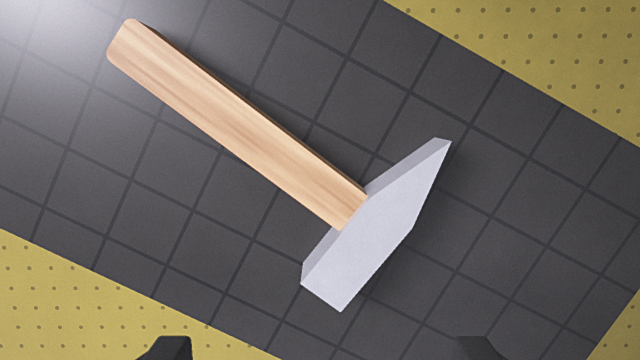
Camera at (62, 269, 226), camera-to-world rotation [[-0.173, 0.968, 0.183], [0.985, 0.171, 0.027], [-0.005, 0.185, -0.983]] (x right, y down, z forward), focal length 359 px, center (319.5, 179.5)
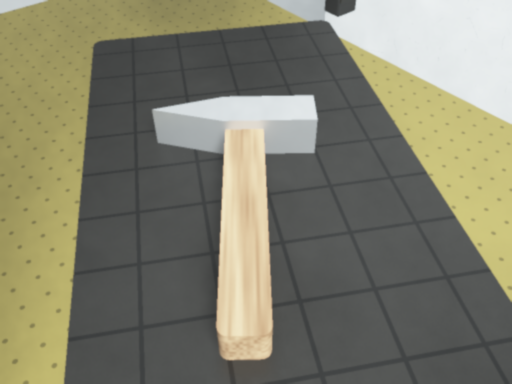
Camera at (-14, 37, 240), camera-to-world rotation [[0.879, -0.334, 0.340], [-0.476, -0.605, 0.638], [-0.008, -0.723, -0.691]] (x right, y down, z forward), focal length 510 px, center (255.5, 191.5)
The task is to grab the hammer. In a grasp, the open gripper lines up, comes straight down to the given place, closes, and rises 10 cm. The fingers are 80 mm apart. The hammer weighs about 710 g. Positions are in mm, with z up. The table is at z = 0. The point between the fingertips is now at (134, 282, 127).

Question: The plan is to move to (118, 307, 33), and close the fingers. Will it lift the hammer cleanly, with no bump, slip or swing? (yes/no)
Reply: no

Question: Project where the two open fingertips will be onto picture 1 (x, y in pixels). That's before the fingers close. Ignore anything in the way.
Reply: (299, 225) and (441, 225)
